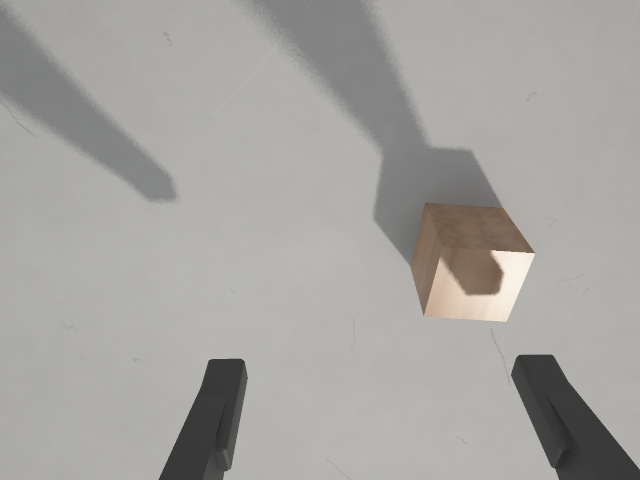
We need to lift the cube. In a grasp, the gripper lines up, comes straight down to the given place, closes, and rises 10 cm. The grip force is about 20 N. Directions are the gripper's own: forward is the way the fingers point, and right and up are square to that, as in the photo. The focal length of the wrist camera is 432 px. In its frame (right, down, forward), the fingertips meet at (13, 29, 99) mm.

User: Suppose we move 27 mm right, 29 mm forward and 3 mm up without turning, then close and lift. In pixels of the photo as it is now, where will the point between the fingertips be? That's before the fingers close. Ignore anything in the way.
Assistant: (466, 277)

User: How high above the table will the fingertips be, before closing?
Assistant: 7 mm

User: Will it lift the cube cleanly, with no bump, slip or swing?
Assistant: Yes
